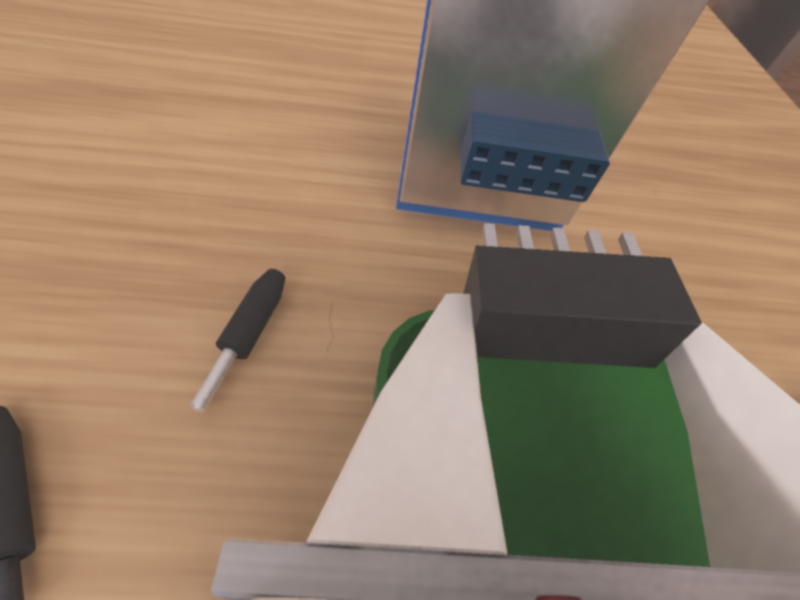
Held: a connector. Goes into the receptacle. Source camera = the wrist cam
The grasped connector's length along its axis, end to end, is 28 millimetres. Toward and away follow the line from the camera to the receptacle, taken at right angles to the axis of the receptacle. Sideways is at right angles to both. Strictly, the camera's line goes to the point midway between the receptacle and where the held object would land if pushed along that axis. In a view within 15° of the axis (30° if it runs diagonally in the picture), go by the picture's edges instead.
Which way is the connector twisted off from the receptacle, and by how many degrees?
Counterclockwise, 4.4°
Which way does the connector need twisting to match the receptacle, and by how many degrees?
Clockwise, 4.4°
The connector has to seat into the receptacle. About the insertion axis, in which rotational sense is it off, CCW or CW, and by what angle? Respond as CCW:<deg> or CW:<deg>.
CCW:4.4
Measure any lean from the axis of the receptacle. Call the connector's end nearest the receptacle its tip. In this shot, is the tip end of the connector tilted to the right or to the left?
It's tilted to the left.
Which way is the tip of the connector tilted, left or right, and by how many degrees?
Left, 2.8 degrees
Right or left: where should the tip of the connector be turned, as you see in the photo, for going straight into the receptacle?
right
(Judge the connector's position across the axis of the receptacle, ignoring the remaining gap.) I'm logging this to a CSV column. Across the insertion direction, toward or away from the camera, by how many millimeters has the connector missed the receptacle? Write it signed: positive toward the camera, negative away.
3.7
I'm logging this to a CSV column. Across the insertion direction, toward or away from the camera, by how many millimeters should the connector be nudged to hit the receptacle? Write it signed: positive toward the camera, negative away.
-3.7
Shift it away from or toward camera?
Away
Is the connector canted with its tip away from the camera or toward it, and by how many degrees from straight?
Tip away from the camera, 2.5°
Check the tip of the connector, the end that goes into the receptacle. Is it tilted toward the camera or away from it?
Away from it
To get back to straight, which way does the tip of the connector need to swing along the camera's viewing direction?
Toward the camera
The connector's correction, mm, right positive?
-1.7 mm
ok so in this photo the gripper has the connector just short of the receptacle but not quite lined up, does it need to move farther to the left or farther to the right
farther to the left
